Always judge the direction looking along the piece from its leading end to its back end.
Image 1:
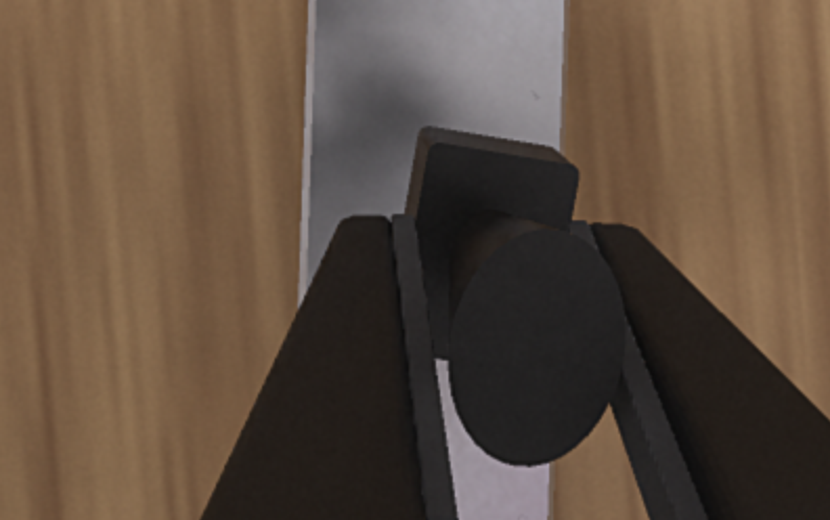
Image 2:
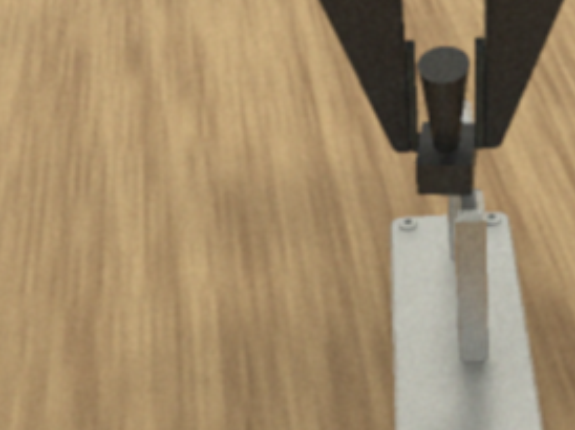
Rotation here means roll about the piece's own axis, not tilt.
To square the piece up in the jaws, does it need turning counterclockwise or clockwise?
Clockwise
